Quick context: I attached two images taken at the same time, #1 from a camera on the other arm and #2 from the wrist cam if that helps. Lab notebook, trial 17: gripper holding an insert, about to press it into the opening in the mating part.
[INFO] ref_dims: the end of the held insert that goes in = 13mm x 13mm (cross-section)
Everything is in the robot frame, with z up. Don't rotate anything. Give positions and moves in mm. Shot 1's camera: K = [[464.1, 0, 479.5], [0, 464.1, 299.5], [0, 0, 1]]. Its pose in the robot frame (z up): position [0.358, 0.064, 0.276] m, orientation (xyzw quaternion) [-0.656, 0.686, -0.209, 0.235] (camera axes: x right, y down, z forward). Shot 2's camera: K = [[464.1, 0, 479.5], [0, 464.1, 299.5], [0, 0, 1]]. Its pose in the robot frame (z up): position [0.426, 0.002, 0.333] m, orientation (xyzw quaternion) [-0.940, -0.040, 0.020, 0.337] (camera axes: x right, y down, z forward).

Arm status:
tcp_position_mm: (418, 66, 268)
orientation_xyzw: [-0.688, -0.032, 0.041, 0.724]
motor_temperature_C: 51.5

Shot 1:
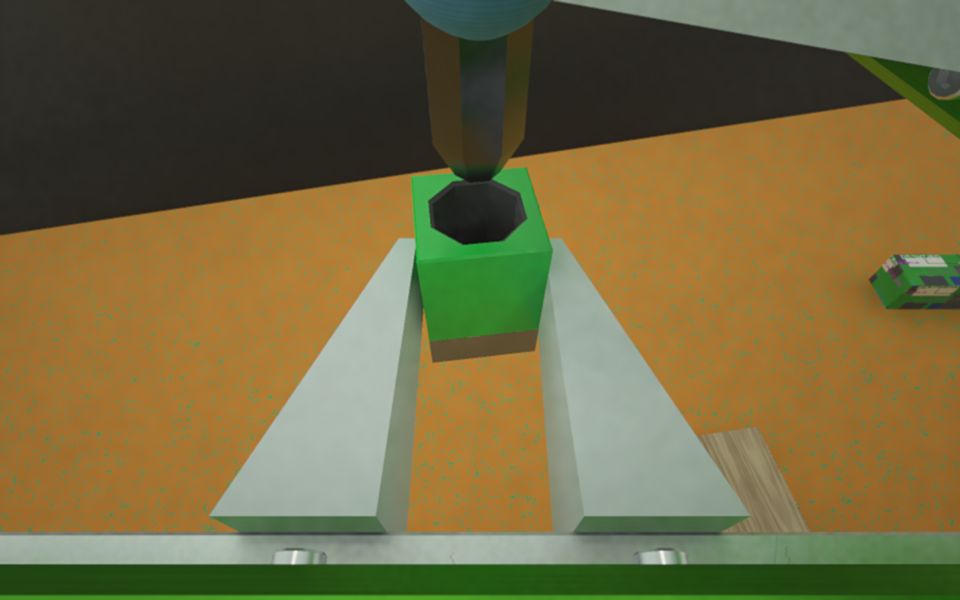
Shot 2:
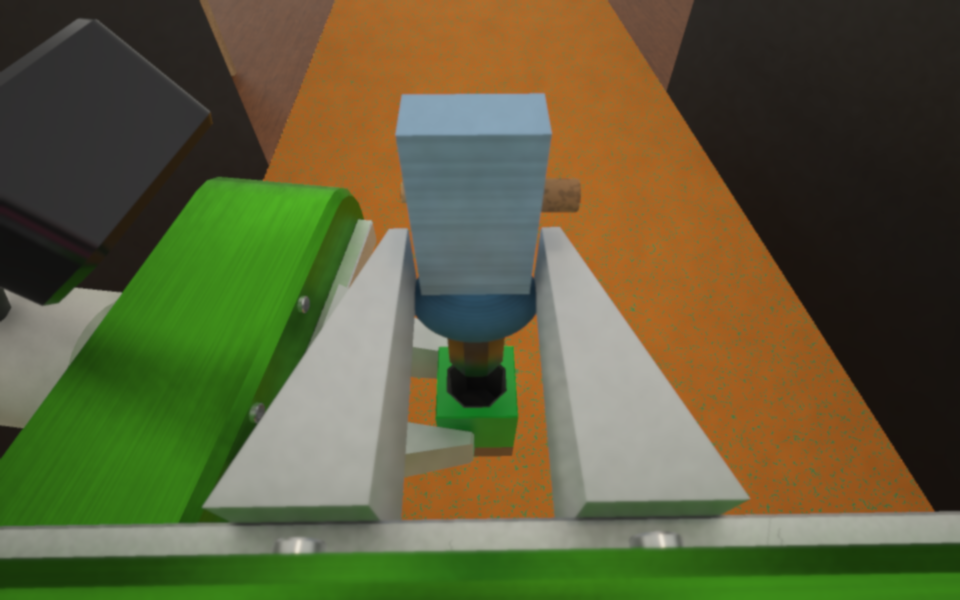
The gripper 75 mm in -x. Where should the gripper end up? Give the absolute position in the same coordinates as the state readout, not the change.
(343, 66, 268)
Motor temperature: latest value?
51.5 C
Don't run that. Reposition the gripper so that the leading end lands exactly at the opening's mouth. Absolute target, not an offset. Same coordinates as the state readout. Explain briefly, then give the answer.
Now at (418, 66, 268)
Move by (0, 0, -8)
x: 418 + 0 = 418
y: 66 + 0 = 66
z: 268 - 8 = 260
Final answer: (418, 66, 260)
